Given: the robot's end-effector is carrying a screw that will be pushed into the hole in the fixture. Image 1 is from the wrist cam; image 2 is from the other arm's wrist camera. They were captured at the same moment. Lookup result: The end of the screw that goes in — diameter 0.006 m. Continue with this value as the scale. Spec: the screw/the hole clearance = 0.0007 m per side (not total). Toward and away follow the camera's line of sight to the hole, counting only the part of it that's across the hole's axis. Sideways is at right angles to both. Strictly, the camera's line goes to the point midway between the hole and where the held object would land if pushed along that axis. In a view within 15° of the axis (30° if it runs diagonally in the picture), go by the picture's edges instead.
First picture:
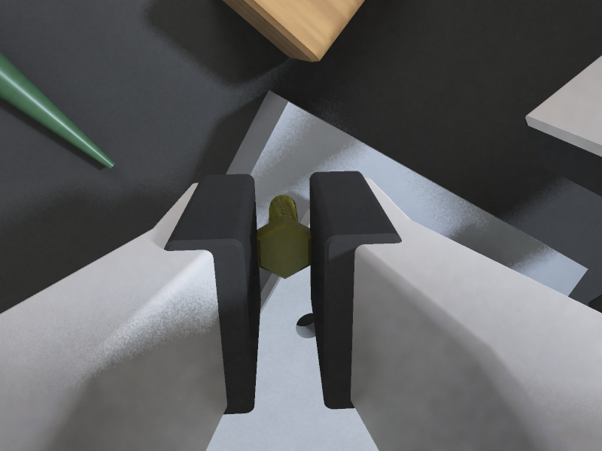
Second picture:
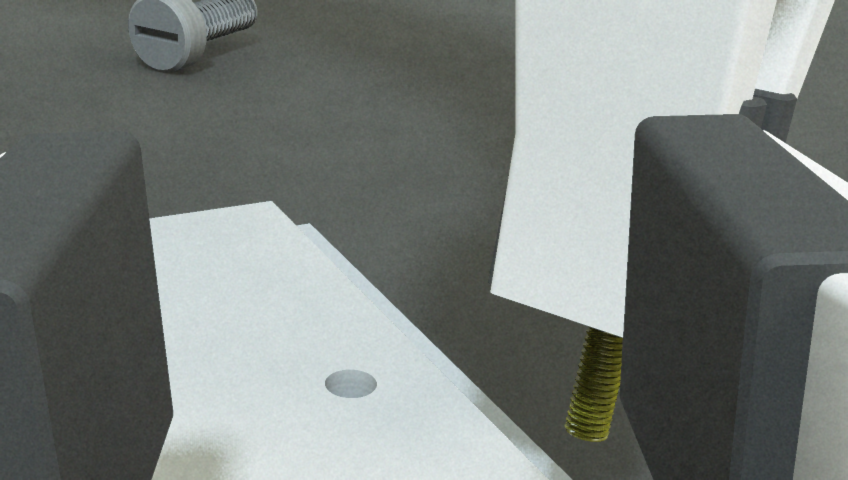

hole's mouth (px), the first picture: (310, 325)
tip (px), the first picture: (282, 206)
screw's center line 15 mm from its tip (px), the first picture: (283, 233)
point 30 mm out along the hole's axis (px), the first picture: (350, 411)
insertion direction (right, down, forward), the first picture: [-0.24, -0.37, 0.90]
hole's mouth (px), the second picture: (350, 383)
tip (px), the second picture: (585, 432)
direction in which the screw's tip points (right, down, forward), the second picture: [-0.17, 0.95, 0.26]
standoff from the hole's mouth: 2 mm
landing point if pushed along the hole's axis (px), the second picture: (584, 443)
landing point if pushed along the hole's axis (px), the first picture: (281, 204)
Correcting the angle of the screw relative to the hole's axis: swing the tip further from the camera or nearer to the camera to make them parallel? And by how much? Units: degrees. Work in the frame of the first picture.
5° nearer
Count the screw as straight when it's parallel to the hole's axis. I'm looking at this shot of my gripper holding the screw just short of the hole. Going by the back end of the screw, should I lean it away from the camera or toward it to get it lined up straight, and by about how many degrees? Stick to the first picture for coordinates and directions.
Away from the camera, 5°
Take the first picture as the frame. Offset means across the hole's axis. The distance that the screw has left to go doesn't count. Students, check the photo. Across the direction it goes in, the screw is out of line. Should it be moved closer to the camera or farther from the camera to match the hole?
Farther
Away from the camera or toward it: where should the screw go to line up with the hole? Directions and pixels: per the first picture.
Away from it
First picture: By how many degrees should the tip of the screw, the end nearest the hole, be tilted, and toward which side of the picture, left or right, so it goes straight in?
10° to the left
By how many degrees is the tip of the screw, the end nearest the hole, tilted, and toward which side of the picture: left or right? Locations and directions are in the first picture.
10° to the right
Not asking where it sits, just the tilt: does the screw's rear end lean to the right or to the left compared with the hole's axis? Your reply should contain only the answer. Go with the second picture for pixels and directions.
right
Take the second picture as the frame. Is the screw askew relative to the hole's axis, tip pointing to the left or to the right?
left
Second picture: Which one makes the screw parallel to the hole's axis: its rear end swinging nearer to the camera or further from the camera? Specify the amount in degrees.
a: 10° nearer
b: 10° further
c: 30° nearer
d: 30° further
a
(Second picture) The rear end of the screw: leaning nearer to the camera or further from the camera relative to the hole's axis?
further
